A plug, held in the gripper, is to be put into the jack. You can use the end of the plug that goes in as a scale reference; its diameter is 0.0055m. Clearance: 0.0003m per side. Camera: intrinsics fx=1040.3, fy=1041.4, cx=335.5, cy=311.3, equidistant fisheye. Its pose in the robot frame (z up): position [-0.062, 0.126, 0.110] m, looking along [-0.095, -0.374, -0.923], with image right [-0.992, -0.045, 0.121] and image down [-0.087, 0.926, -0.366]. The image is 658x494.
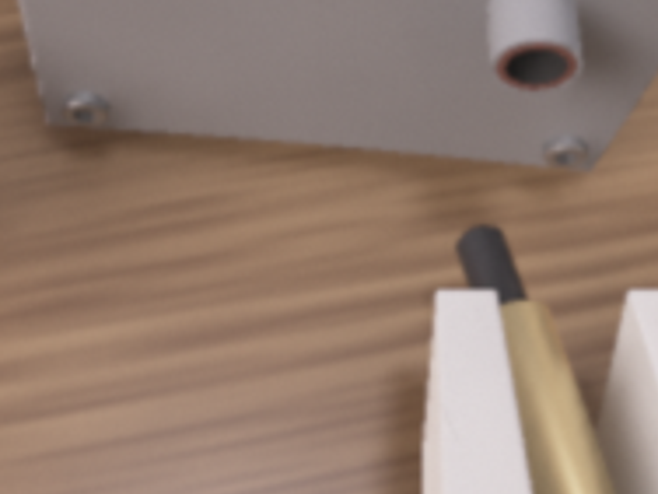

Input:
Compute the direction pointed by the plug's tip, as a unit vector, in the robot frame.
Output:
[0.25, -0.95, -0.17]

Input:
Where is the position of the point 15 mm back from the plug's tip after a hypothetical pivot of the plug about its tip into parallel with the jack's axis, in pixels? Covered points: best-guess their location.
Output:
[480, 370]

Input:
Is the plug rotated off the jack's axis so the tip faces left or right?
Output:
left

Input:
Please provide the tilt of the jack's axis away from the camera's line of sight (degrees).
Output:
55 deg

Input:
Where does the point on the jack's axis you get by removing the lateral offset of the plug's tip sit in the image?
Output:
[542, 140]

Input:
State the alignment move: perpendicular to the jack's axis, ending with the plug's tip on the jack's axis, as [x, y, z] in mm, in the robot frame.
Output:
[-1.1, 0.0, 20.0]

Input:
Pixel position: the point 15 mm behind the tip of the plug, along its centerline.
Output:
[521, 358]

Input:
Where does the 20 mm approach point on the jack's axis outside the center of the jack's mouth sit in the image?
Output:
[550, 262]

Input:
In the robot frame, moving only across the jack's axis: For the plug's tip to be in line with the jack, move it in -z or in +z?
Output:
+z

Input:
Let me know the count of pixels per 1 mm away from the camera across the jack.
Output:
6.2

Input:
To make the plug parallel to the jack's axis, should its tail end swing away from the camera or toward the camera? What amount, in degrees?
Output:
away, 6 deg

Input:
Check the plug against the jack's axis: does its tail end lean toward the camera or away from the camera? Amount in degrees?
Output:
toward, 6 deg

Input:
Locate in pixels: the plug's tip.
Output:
[477, 235]

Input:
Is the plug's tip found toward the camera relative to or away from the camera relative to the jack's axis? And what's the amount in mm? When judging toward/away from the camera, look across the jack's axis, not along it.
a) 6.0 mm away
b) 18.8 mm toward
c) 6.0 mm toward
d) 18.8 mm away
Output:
d

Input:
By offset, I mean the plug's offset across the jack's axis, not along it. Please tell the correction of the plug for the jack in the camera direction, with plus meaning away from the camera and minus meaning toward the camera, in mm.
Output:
-18.8 mm

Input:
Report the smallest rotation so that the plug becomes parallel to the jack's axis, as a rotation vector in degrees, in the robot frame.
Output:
[-10, 0, -14]

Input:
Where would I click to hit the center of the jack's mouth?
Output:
[536, 67]

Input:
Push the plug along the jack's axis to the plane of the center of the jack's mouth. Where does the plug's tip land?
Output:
[475, 169]

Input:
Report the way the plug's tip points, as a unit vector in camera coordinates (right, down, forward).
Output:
[-0.22, -0.84, 0.49]

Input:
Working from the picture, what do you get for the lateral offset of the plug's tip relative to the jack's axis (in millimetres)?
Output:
20.0 mm
